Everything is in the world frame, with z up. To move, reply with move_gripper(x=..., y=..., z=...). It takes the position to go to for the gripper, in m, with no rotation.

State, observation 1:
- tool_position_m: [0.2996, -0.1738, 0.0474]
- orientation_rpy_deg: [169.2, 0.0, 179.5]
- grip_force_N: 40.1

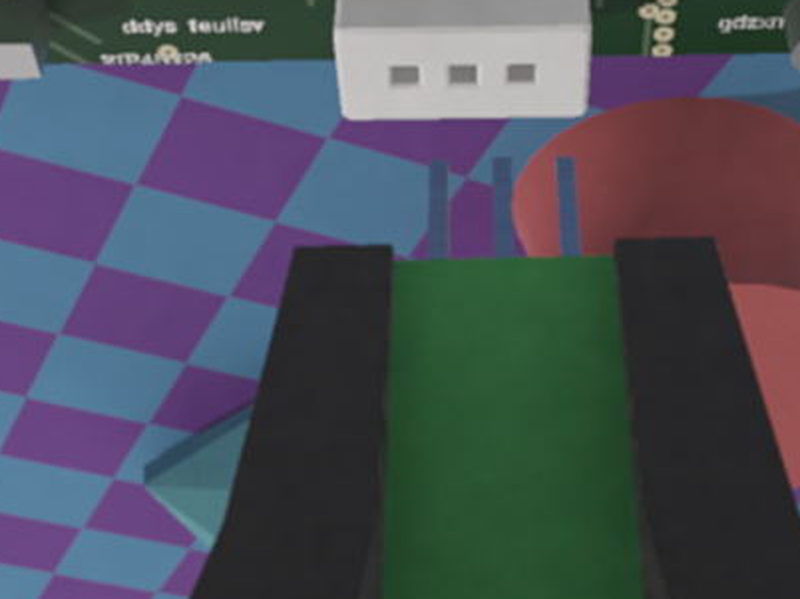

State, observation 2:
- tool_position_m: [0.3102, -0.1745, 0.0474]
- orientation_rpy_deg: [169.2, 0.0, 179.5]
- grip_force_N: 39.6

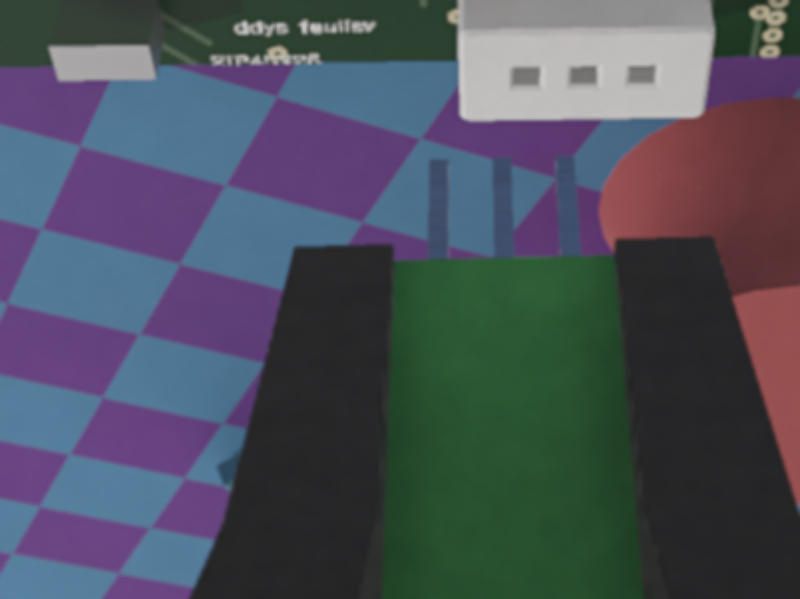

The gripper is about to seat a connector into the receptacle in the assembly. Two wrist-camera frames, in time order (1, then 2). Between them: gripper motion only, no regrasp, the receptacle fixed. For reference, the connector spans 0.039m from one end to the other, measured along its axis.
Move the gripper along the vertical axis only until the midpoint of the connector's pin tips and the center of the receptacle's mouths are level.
move_gripper(x=0.3102, y=-0.1745, z=0.0359)
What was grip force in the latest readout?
39.6 N
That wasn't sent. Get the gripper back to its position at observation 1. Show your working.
Now at [0.3102, -0.1745, 0.0474]
Move by [-0.0106, 0.0007, 0.0000]
x: 0.3102 - 0.0106 = 0.2996
y: -0.1745 + 0.0007 = -0.1738
z: 0.0474 + 0.0000 = 0.0474
So: move_gripper(x=0.2996, y=-0.1738, z=0.0474)
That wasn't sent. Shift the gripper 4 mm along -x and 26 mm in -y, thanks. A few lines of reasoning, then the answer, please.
Now at [0.3102, -0.1745, 0.0474]
Move by [-0.0040, -0.0260, 0.0000]
x: 0.3102 - 0.0040 = 0.3062
y: -0.1745 - 0.0260 = -0.2005
z: 0.0474 + 0.0000 = 0.0474
So: move_gripper(x=0.3062, y=-0.2005, z=0.0474)
